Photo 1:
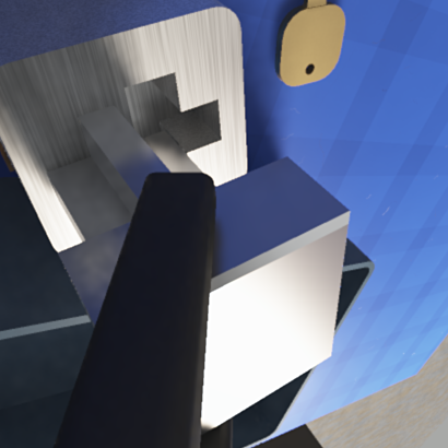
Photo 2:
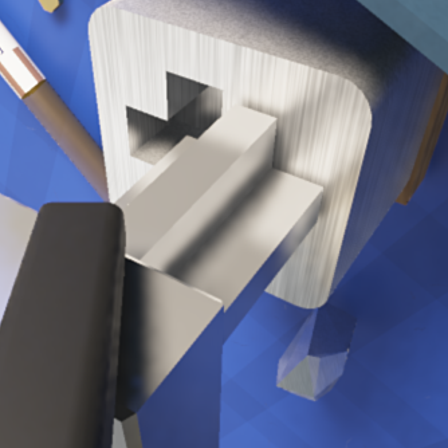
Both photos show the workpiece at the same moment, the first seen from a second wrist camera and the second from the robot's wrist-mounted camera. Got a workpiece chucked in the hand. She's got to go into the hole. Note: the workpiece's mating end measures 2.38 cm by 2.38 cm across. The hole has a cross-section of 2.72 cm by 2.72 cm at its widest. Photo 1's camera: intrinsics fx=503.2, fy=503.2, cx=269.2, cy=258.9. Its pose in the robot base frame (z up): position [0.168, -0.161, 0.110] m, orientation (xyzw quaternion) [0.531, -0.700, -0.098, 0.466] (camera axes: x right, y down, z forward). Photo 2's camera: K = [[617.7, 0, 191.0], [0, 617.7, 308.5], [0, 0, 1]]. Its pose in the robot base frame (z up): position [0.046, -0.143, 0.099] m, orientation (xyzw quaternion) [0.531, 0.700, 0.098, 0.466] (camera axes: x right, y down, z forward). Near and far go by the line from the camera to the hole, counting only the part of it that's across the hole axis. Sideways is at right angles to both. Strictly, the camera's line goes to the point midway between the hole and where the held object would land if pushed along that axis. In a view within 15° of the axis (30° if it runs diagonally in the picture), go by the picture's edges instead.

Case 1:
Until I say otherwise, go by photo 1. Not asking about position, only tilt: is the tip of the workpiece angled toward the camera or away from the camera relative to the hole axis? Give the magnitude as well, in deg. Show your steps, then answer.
If it were straight, the workpiece would be seen about 38° from end-on
It's seen about 36° from end-on
Its back end leans 38 - 36 = 2° toward the camera, so its tip points away from the camera
Final answer: away, 2°
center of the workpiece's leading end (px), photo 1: (112, 164)
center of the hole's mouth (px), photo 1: (162, 141)
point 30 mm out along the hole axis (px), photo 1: (237, 229)
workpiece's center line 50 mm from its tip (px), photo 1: (245, 344)
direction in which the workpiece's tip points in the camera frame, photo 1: [-0.55, -0.61, 0.57]
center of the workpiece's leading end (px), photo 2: (251, 177)
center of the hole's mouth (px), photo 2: (193, 157)
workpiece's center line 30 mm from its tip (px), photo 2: (136, 302)
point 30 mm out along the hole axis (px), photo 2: (74, 265)
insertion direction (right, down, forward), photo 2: [0.55, -0.63, 0.55]
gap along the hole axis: 0.6 mm
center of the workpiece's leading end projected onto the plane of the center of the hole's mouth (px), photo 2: (252, 176)
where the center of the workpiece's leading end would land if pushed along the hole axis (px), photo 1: (111, 163)

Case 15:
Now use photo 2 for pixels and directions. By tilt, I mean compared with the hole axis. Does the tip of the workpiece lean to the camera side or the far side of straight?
It leans to the camera side, by 2°.

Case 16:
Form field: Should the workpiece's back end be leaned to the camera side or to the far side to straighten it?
The back end should be leaned 2° to the camera side.
